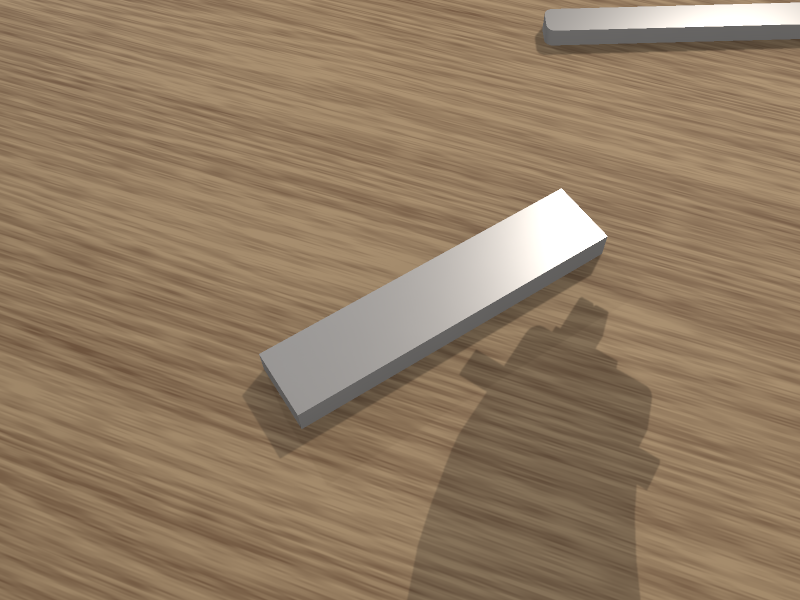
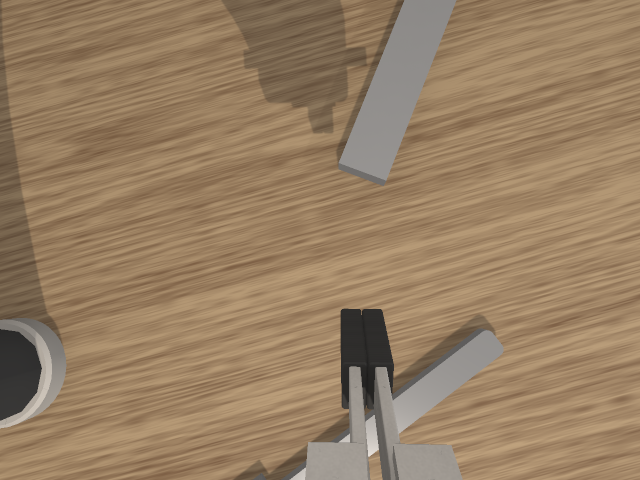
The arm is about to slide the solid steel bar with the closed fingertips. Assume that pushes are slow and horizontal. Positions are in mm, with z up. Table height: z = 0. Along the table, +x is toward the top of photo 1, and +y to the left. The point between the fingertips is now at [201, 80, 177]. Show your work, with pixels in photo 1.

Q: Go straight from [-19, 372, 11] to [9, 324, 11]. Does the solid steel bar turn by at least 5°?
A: Center of mass: [439, 301]
Path: [212, 418] to [302, 371]
The line of the push goes through the center of mass.
That leaves almost no lever to turn it.
Answer: No
